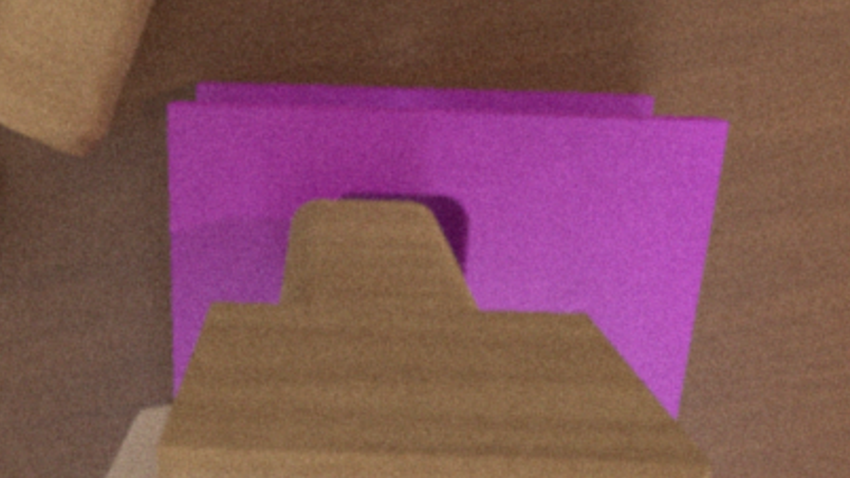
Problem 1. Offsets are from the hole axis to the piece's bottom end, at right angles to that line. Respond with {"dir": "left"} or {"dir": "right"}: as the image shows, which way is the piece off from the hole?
{"dir": "left"}
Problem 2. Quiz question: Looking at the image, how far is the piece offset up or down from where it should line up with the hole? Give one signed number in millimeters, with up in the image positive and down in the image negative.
+0.9 mm
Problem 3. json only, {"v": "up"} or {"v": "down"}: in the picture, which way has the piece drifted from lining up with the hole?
{"v": "up"}
